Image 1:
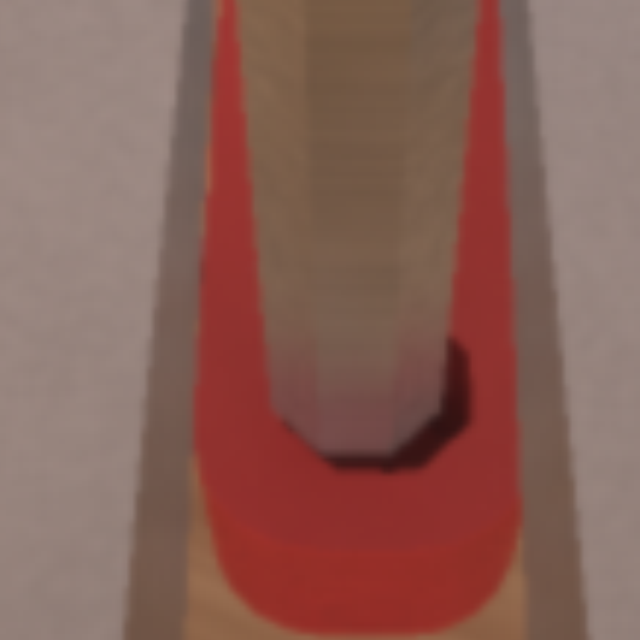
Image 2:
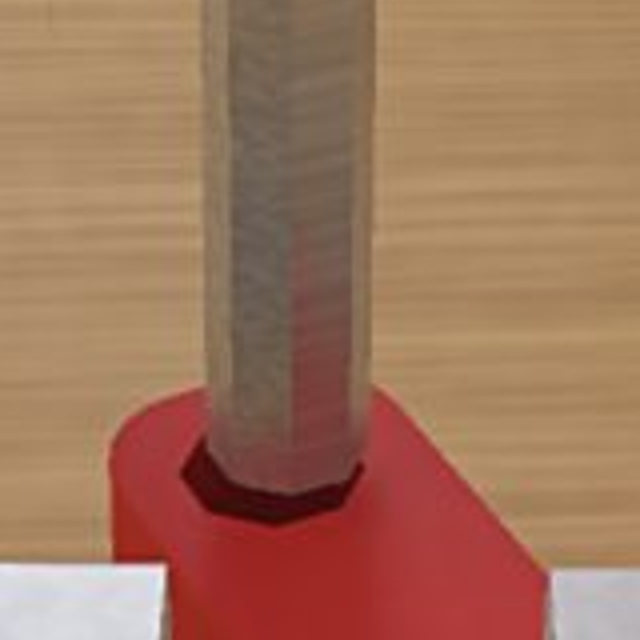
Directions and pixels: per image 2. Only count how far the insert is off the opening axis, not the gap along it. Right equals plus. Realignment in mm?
-1.6 mm
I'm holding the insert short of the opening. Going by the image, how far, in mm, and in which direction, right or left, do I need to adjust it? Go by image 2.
1.6 mm, left
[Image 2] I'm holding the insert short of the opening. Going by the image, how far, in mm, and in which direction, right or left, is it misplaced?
1.6 mm, right
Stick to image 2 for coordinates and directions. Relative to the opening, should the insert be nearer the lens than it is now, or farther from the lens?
Nearer
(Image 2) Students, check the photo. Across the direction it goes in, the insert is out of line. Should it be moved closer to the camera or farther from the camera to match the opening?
Closer
